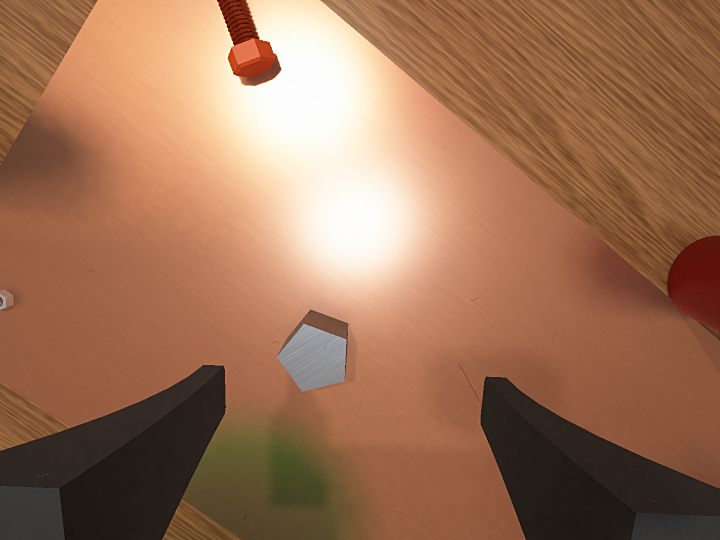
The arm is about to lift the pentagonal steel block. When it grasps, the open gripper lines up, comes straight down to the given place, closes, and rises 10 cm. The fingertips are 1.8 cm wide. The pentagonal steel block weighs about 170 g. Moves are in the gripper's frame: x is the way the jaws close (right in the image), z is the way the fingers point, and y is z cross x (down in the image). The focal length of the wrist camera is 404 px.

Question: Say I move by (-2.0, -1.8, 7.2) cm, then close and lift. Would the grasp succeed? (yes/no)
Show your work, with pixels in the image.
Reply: Open fingertips: (233, 287) and (406, 294)
Their height above the table: 1.4 cm
Way in: clear.
Between the pads: nothing. They close 0.5 cm to the side of it.
Answer: no
